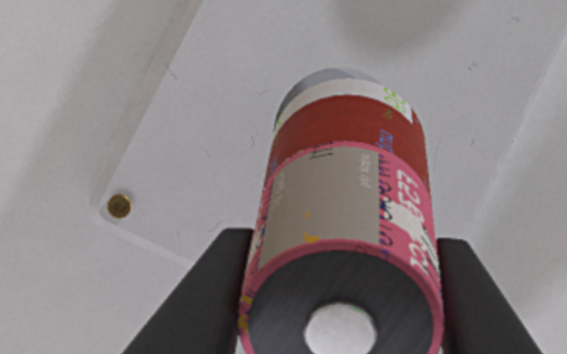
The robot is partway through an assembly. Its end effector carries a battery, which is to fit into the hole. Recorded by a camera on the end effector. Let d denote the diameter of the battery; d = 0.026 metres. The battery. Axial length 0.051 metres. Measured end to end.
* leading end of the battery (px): (348, 147)
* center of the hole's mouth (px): (338, 133)
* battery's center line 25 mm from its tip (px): (345, 225)
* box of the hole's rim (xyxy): [273, 67, 401, 199]
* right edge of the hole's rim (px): (402, 132)
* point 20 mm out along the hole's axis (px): (367, 140)
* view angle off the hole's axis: 15°
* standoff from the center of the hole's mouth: 31.2 mm
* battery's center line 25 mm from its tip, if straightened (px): (394, 160)
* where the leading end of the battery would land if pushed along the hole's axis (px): (307, 136)
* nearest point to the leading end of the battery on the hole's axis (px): (385, 145)

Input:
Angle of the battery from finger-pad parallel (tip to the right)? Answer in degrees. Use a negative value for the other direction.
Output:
0

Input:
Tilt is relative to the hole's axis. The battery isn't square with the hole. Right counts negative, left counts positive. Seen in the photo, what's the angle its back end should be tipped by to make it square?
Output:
-15°

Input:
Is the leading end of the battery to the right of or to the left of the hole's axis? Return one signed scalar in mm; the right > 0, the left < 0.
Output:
-6.6

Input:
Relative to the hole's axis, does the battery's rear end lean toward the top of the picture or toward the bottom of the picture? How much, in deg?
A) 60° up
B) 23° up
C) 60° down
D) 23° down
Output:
D

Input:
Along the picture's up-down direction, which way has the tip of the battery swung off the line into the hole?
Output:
Upward
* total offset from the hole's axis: 6.6 mm
